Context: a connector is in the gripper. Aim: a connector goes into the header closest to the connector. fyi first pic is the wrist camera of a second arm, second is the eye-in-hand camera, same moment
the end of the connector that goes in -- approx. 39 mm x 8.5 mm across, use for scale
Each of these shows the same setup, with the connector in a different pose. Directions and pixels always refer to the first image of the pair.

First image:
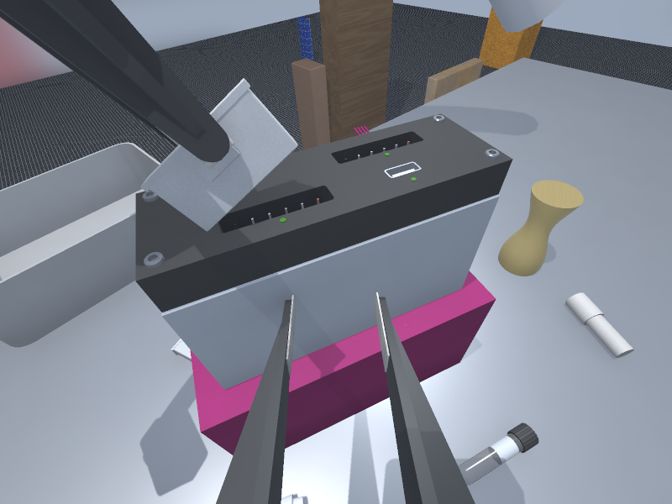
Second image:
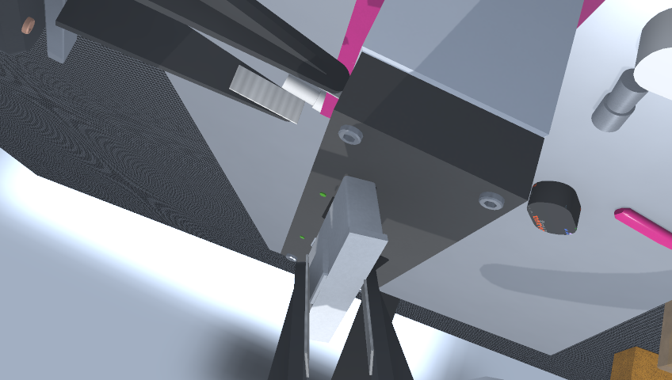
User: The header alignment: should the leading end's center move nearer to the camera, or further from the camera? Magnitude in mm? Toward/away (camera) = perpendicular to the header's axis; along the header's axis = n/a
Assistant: further, 0.9 mm
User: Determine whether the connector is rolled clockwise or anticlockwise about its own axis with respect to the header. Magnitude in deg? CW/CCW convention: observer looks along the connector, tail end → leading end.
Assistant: clockwise, 3°
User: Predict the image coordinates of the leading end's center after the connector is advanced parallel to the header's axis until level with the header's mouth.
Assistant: (259, 213)

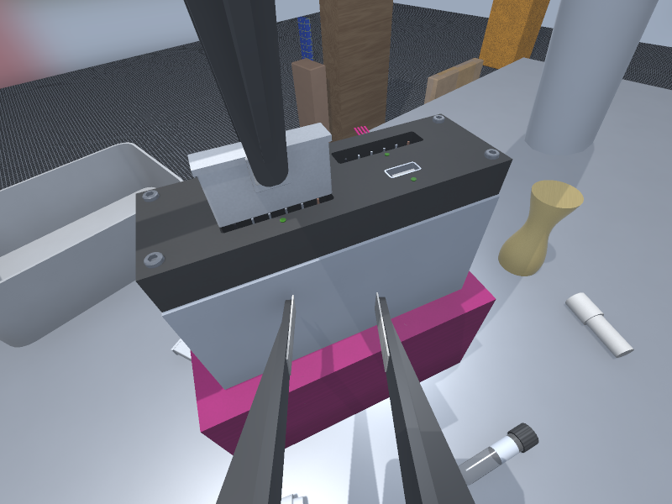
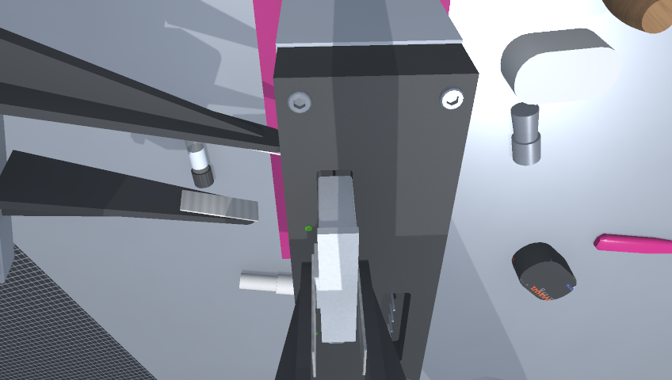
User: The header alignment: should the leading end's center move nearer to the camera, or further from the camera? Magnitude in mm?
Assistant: 0.0 mm
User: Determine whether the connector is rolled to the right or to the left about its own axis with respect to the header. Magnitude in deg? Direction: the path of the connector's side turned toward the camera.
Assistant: 0°
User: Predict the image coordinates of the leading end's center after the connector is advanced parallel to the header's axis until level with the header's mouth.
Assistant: (276, 207)

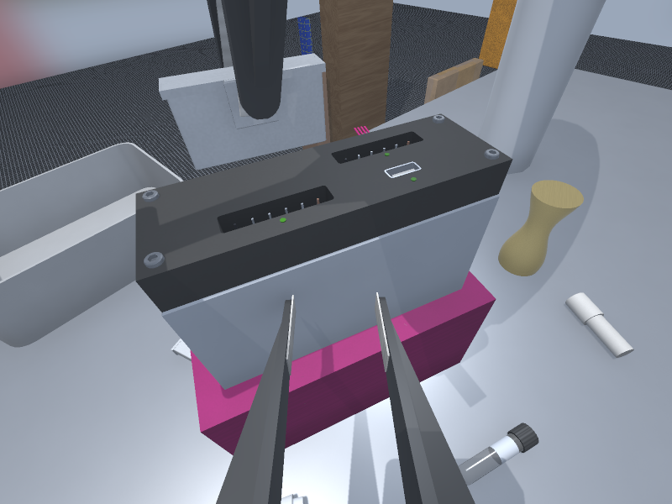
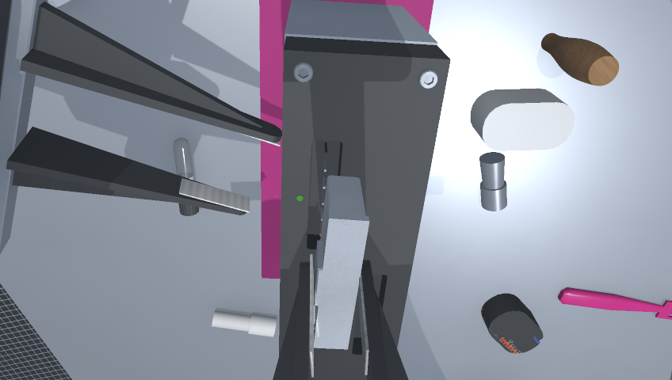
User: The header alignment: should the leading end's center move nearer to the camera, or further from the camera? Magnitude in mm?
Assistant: nearer, 2.9 mm
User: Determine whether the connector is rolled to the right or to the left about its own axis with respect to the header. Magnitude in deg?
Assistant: left, 2°
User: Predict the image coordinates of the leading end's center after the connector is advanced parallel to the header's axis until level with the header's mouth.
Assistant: (274, 203)
